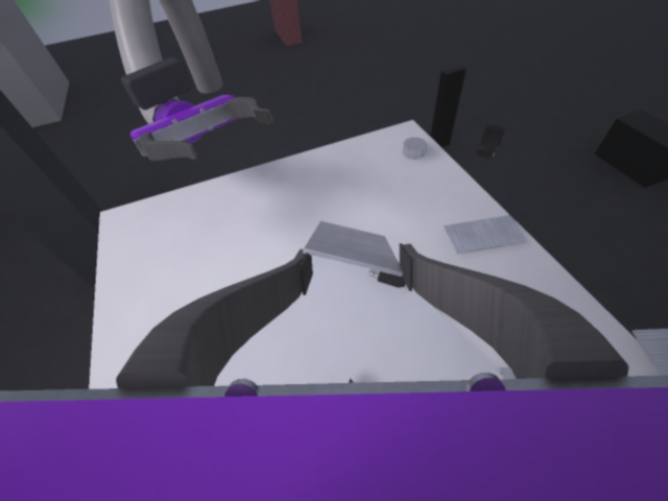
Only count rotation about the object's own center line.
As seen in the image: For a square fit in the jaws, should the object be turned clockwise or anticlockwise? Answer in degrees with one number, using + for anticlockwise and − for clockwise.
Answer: +16.4
